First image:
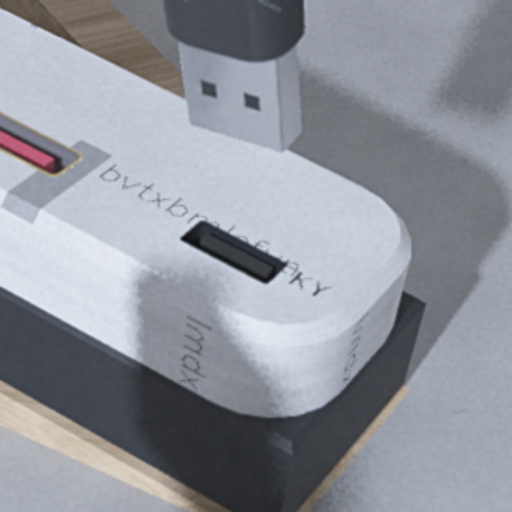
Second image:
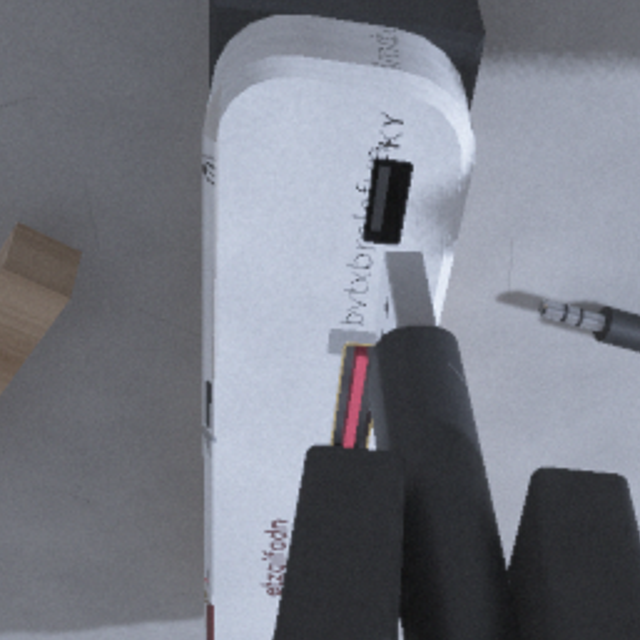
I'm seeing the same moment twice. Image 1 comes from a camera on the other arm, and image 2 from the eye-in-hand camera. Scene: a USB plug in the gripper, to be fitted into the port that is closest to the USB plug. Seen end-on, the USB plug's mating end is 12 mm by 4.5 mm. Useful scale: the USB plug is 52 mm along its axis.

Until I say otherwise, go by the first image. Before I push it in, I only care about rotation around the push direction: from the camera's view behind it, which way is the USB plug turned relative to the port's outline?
Counterclockwise

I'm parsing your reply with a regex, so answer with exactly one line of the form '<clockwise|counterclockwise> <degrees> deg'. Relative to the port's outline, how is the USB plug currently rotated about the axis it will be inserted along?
counterclockwise 3 deg

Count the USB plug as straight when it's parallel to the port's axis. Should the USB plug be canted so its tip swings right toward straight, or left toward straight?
Left

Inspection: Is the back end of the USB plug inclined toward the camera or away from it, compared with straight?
The back end is inclined 2° toward the camera.

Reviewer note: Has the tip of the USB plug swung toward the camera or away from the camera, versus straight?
The tip has swung 2° away from the camera.

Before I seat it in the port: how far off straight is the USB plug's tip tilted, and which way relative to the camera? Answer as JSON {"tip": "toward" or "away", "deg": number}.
{"tip": "away", "deg": 2}
